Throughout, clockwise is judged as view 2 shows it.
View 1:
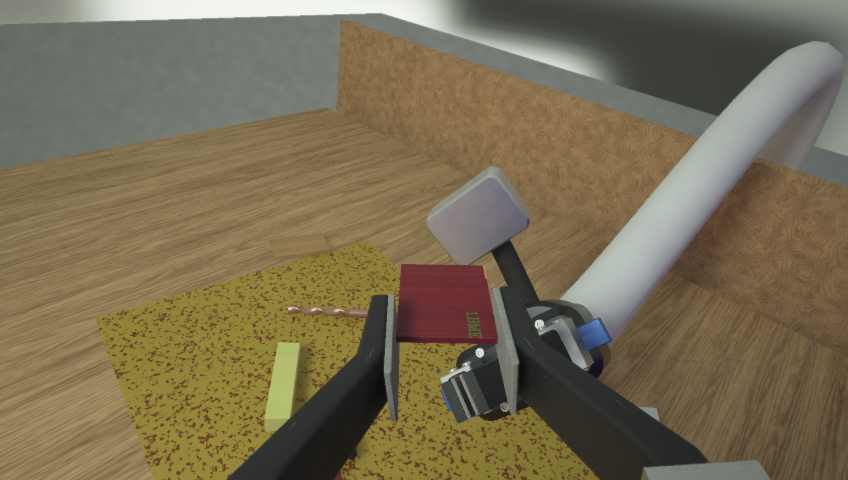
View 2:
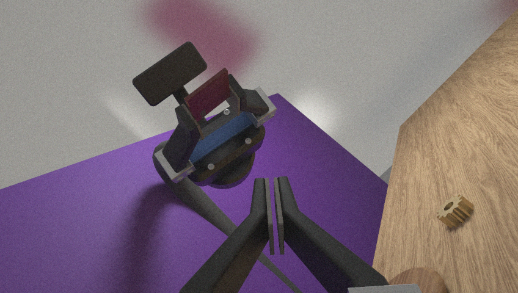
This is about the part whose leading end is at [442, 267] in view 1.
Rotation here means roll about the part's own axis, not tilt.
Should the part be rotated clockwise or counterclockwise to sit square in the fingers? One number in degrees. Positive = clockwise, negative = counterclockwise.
5
